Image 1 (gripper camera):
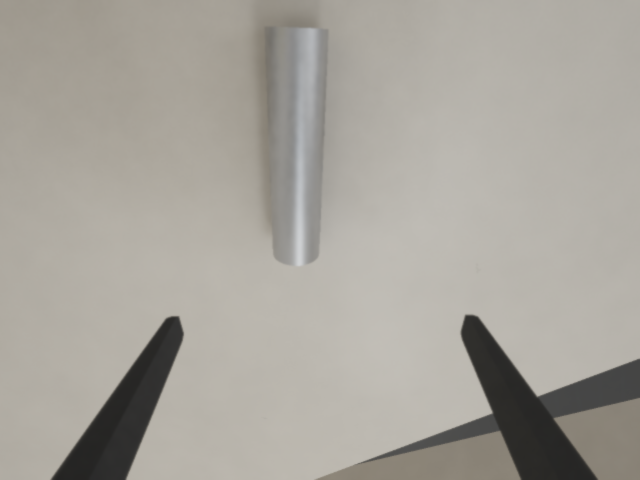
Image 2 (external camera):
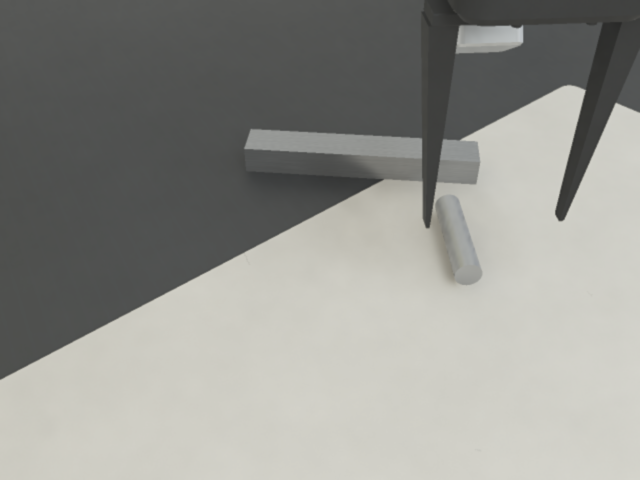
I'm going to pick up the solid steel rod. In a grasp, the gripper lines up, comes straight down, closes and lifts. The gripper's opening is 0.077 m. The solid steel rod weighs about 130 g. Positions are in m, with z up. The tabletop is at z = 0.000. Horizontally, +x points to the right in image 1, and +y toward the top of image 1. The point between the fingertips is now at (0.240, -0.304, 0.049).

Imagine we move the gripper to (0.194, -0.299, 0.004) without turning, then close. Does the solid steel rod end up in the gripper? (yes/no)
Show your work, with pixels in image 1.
Open fingertips: (94, 228) and (299, 227)
Their height above the table: 0.004 m
Way in: a finger hits the solid steel rod at (297, 236).
Answer: no
